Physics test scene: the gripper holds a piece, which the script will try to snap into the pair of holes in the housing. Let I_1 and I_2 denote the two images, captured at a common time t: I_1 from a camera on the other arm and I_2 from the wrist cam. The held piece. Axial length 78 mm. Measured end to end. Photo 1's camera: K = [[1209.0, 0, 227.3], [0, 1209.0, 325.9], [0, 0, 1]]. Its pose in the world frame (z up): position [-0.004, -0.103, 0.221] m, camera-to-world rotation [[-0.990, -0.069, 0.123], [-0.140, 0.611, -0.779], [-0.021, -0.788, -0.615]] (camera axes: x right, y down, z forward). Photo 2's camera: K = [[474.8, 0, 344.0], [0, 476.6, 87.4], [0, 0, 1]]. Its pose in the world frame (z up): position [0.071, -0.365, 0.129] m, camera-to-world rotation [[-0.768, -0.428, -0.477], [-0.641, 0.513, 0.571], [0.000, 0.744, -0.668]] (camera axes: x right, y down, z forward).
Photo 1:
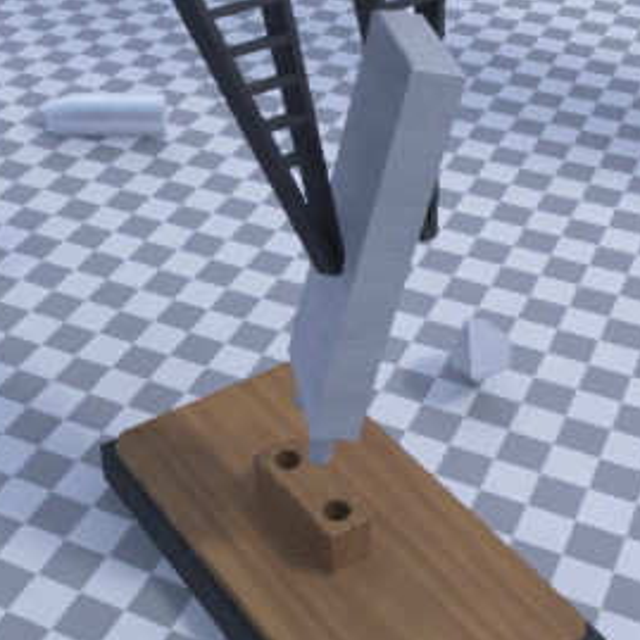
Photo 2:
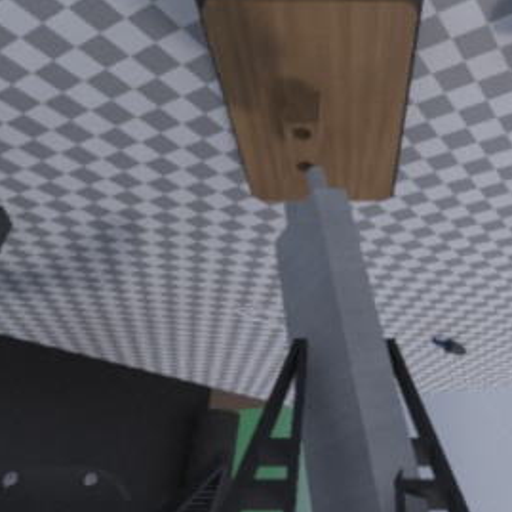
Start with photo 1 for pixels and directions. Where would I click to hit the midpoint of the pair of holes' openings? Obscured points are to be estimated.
[311, 483]
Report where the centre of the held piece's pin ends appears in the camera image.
[310, 431]
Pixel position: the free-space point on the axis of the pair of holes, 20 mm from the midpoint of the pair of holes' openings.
[313, 406]
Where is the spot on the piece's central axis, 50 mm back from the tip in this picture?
[374, 198]
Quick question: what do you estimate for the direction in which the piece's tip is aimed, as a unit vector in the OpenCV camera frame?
[-0.18, 0.83, 0.52]
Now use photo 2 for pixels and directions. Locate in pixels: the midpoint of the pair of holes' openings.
[303, 151]
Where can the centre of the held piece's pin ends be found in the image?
[302, 186]
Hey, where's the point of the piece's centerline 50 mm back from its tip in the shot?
[344, 404]
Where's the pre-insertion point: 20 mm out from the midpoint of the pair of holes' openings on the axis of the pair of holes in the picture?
[298, 216]
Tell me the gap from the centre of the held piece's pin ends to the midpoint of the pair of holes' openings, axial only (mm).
12.1 mm
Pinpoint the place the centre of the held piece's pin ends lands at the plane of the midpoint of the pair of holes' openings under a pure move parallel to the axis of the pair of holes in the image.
[304, 148]
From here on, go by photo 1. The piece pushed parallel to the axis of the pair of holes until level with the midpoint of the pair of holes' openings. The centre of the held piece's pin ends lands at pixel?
[308, 477]
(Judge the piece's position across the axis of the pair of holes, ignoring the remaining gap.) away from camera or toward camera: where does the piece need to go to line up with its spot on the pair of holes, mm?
toward camera, 1.7 mm
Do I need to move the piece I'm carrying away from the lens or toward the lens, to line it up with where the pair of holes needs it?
I need to move it toward the lens.
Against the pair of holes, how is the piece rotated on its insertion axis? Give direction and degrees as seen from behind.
Clockwise 26.0°
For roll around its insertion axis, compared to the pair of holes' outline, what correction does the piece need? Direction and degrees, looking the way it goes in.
Counterclockwise 26.0°
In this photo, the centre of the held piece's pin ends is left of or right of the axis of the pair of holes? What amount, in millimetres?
left, 0.5 mm
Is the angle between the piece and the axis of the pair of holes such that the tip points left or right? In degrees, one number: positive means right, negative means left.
-11.2
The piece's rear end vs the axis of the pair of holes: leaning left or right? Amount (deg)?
right, 11.2 degrees
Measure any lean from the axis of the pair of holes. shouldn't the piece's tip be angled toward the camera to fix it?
no
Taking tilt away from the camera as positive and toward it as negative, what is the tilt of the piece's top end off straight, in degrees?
+6.7°
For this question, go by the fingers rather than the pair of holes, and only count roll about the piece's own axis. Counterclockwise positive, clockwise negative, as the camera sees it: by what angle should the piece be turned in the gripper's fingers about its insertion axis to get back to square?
26.2°
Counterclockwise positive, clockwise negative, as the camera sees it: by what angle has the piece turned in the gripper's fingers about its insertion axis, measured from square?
-26.2°
